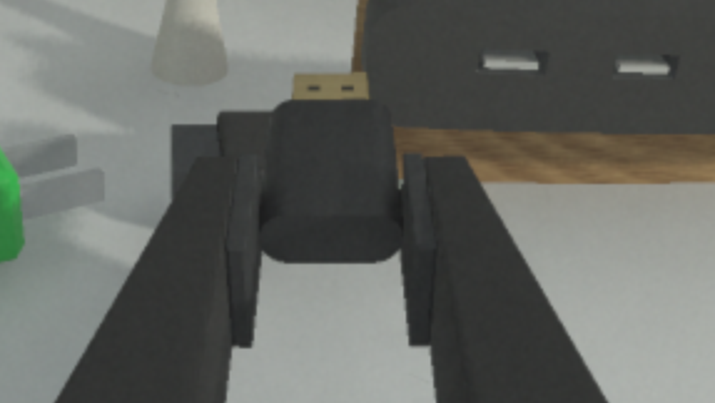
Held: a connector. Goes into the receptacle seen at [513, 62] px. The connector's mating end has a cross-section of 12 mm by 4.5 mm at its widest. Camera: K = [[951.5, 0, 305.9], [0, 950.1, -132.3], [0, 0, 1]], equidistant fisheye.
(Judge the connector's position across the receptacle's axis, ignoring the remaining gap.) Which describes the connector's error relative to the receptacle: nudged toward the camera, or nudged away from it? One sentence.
It's nudged toward the camera.
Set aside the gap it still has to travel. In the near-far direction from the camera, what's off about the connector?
It's too near the camera.
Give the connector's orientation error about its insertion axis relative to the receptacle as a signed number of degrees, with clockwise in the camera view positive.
-5°
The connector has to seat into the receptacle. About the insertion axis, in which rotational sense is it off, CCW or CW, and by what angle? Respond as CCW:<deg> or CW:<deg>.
CCW:5
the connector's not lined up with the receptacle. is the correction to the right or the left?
to the right
